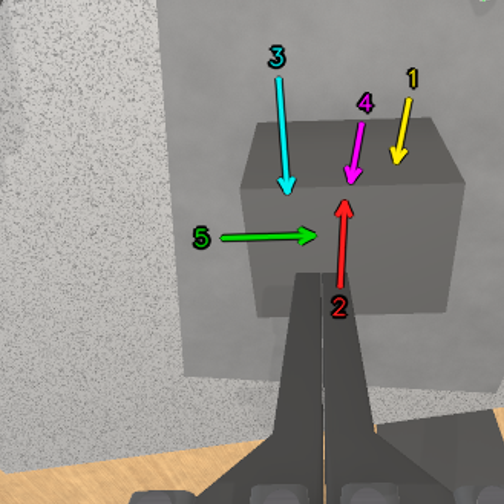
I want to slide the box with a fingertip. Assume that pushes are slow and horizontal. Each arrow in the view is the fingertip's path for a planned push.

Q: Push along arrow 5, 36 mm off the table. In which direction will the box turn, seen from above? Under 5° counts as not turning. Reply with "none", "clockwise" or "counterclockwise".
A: counterclockwise
